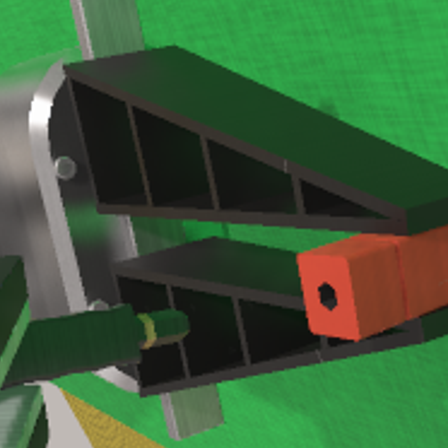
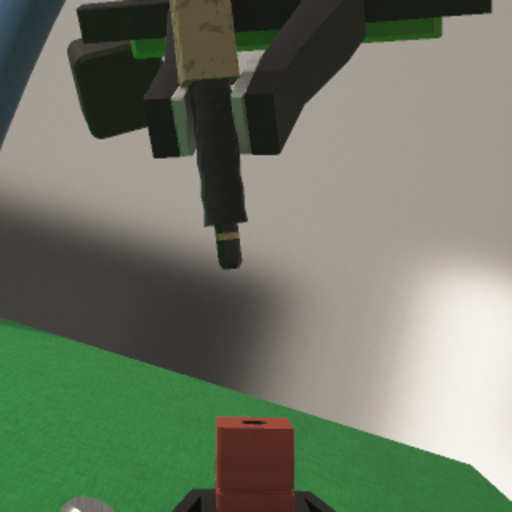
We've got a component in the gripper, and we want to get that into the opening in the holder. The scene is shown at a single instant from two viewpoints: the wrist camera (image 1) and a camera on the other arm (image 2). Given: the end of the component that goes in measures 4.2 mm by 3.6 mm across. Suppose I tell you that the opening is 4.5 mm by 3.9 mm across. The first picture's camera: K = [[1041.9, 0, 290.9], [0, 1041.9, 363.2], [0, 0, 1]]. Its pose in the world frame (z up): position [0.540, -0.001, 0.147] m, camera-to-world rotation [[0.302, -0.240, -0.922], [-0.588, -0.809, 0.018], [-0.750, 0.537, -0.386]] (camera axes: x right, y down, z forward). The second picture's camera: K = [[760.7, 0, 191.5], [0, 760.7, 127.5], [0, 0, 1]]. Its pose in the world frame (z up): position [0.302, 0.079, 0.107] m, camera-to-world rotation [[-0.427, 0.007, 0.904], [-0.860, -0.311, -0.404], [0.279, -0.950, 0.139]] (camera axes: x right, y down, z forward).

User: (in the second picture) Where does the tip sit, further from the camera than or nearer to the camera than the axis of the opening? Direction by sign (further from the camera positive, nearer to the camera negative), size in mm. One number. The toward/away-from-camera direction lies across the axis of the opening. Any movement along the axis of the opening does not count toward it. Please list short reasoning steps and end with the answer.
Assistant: The second picture: tip at [231, 268], opening at [253, 422]
The first picture: tip at [184, 323], opening at [327, 296]
Let g be the gap along the axis, d the offset away from the second picture's camera, and s the offset to the right in the second picture
s ≈ -3.8 mm
In the second picture it looks 24.5 mm out along the axis: 0.99 g + 0.14 d = 24.5
In the first picture it looks 18.0 mm out along the axis: 0.81 g - 0.55 d + 0.2 s = 18.0
Solving: g = 24.5 mm, d = 1.9 mm
Final answer: 1.9
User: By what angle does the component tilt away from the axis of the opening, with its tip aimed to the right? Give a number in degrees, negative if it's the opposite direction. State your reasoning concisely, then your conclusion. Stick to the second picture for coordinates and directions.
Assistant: Tip at [231, 268]
30 mm back along its center line: [211, 99]
If it were straight, that would be at [232, 99]
The difference has a component of 20.9 px to the left
At about 5.58 px/mm, that's 20.9 / 5.58 = 3.7 mm
Its rear end leans asin(3.7 / 30) = 7° that way, so its tip points to the right
Final answer: 7
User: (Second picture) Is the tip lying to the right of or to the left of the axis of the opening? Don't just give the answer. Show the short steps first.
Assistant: Tip at [231, 268], opening at [253, 422]
Gap along the axis ≈ 24.5 mm
Pushed straight in, it lands at [230, 420]
Its miss has a component of 23.1 px to the left
Scale that way ≈ 6.15 px/mm
Offset = 23.1 / 6.15 = 3.8 mm
Final answer: Left
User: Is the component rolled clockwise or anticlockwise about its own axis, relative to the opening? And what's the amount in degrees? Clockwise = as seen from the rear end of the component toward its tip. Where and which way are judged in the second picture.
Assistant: Unclear from this view: probably between 6° clockwise and 23° anticlockwise. A closer look or another angle would help.
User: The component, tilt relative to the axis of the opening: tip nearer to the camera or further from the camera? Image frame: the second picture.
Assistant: Further
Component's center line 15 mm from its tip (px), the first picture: [71, 344]
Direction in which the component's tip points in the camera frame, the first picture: [0.83, -0.18, 0.53]
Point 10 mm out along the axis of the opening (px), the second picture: [253, 358]
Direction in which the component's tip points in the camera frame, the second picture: [0.11, 0.98, -0.17]
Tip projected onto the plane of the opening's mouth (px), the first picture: [333, 272]
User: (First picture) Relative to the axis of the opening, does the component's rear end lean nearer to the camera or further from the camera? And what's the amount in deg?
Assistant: 1° further
